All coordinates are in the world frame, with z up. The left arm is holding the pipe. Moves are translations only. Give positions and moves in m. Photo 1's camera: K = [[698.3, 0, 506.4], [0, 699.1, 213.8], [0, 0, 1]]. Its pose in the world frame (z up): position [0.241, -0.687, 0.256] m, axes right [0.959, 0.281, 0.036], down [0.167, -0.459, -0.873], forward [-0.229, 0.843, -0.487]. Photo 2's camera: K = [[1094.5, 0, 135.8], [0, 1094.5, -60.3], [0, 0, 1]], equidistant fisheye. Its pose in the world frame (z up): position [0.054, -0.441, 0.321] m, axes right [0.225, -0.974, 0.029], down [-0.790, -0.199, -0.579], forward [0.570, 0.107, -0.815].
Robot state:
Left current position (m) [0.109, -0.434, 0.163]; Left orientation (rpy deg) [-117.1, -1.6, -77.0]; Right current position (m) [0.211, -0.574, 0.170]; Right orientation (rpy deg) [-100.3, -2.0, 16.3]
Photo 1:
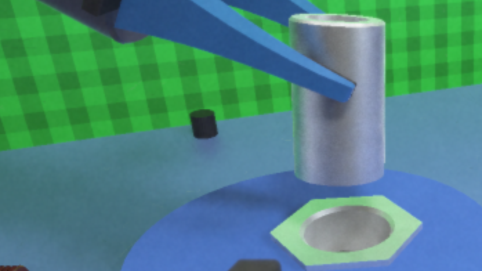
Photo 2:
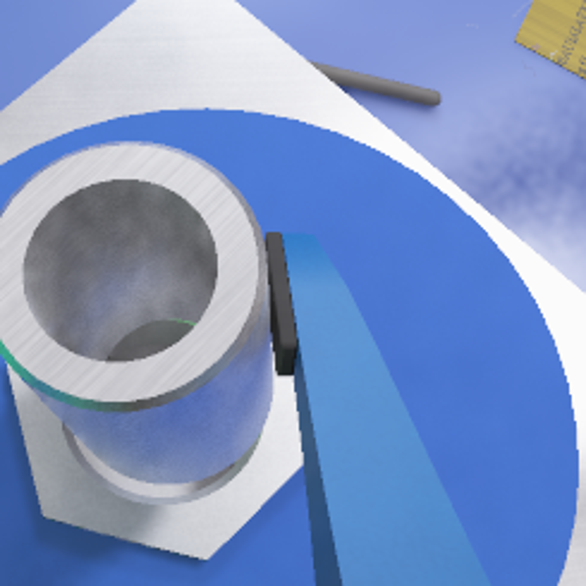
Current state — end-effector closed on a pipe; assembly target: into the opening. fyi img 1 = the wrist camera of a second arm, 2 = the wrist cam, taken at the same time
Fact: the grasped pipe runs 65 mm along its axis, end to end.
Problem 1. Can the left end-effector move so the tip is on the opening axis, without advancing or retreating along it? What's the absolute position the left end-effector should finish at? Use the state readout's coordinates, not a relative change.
[0.110, -0.434, 0.163]
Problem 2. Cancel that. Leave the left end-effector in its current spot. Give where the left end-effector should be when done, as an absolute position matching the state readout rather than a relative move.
[0.109, -0.434, 0.163]
